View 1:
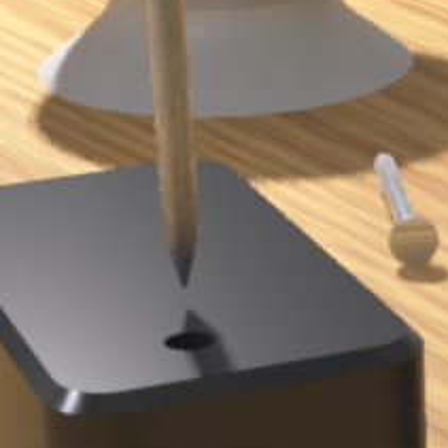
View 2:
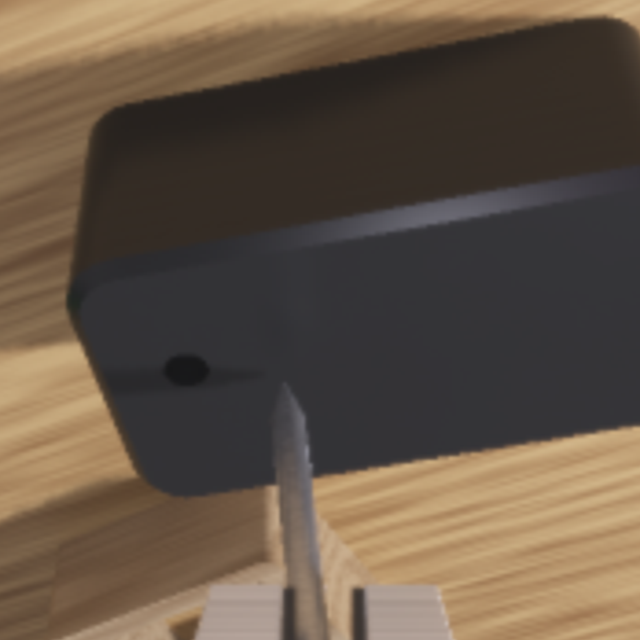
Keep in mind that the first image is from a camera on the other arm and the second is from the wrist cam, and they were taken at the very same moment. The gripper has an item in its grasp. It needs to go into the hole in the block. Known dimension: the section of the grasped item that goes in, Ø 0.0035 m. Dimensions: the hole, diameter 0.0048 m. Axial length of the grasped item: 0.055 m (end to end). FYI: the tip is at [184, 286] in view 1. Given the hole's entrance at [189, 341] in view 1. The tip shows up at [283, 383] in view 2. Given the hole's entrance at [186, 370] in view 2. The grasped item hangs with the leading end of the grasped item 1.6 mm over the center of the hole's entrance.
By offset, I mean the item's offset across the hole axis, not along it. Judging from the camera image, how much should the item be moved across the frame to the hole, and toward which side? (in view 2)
10.3 mm toward the left
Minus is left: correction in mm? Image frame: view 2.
-10.3 mm
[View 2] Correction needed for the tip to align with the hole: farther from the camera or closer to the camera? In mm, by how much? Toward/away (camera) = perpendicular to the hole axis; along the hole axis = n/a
0.3 mm closer
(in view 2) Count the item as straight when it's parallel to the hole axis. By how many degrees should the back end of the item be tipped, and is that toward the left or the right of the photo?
3.3°, toward the left.
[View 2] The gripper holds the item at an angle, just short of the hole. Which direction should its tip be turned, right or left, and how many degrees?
Right, 3.3 degrees
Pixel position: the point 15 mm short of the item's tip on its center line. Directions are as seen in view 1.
[174, 134]
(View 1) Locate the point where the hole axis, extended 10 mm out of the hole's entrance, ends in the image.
[182, 239]
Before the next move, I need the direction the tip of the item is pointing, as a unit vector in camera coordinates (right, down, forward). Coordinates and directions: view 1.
[0.02, 0.94, 0.35]
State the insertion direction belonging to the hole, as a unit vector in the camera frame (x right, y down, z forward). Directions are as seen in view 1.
[0.02, 0.91, 0.41]
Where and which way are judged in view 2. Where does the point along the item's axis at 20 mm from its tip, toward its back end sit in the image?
[299, 533]
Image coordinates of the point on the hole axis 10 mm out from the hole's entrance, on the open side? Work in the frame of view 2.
[183, 440]
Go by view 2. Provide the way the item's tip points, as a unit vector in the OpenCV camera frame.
[-0.10, -0.66, 0.75]
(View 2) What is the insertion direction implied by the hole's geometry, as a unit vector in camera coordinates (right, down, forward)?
[-0.04, -0.66, 0.75]
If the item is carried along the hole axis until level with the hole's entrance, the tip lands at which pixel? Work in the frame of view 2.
[283, 373]
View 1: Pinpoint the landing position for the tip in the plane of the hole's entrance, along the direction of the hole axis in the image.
[185, 302]
